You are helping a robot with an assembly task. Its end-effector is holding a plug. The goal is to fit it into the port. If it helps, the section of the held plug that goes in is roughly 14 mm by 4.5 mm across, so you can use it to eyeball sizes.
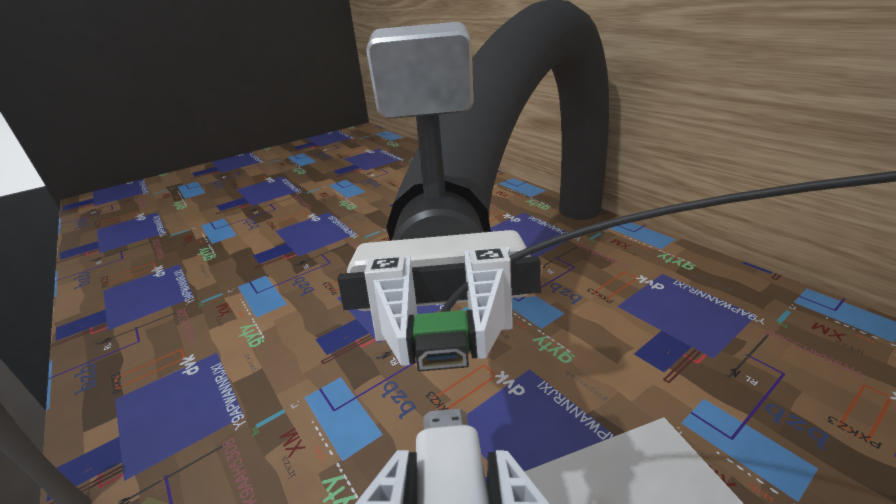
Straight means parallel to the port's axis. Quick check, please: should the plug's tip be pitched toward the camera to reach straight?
No
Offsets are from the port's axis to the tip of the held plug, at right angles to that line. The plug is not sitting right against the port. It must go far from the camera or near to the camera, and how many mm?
Near to the camera, by 9.3 mm.
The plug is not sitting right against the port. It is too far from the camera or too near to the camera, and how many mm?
Too far from the camera, by 9.3 mm.
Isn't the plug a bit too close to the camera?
No
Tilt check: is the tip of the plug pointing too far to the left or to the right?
left
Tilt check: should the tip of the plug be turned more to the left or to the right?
right
